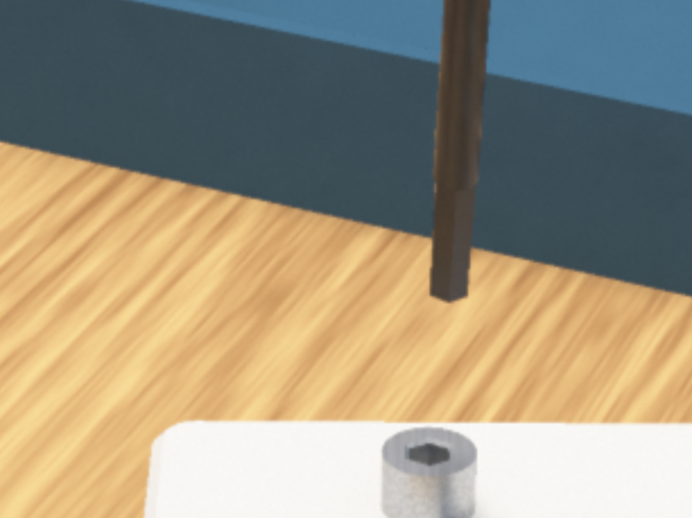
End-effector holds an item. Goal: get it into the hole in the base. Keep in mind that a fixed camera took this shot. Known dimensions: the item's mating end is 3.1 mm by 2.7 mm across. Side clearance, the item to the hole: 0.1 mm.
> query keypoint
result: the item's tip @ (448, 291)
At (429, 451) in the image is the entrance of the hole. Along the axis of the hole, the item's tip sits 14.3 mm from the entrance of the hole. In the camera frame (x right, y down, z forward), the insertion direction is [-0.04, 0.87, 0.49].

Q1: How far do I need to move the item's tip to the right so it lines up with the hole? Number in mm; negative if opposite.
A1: -1.1
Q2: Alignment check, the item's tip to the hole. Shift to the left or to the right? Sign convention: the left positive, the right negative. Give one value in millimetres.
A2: 1.1
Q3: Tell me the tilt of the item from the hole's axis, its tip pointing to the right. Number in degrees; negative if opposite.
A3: -2
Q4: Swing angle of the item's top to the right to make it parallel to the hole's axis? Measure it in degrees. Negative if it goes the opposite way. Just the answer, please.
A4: -2
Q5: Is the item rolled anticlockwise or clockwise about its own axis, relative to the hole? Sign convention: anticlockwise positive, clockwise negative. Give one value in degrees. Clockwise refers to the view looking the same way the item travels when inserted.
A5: 0
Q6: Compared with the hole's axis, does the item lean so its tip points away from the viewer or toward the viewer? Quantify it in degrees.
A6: away, 10 degrees
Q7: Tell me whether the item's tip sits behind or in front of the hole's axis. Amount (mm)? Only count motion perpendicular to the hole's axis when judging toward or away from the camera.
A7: in front, 1.8 mm
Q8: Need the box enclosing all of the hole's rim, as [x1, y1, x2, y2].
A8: [408, 440, 449, 462]
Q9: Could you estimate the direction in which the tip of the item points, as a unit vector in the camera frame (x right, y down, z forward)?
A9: [-0.07, 0.77, 0.63]
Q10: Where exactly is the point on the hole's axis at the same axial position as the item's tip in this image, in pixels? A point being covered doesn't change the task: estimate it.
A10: (433, 279)
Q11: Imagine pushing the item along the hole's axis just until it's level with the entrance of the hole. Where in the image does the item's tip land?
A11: (443, 464)
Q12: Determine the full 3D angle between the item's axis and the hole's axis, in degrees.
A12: 10 degrees
